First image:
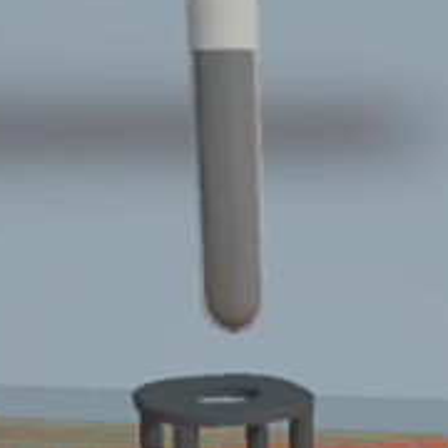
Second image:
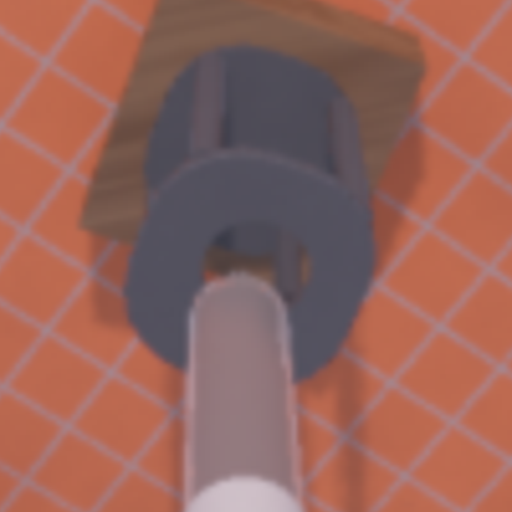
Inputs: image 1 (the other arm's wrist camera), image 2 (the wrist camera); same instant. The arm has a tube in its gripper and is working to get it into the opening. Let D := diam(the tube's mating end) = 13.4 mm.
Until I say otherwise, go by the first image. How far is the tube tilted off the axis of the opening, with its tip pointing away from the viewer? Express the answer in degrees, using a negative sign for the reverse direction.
0

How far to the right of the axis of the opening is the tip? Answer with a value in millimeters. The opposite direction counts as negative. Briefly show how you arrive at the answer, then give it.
Tip at (234, 332), opening at (221, 393)
Gap along the axis ≈ 12.4 mm
Pushed straight in, it lands at (235, 392)
Its miss has a component of 14.0 px to the right
Scale that way ≈ 4.92 px/mm
Offset = 14.0 / 4.92 = 2.8 mm
So: 2.8
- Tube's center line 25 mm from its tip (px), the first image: (229, 206)
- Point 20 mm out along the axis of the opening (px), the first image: (219, 295)
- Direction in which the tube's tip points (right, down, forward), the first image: [0.02, 0.97, 0.25]
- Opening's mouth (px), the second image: (256, 270)
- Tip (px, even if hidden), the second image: (238, 301)
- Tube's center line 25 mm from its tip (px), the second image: (240, 393)
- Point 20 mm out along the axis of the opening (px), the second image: (256, 335)
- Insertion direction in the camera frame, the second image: [0.00, -0.34, 0.94]
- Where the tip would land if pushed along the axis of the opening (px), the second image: (238, 262)
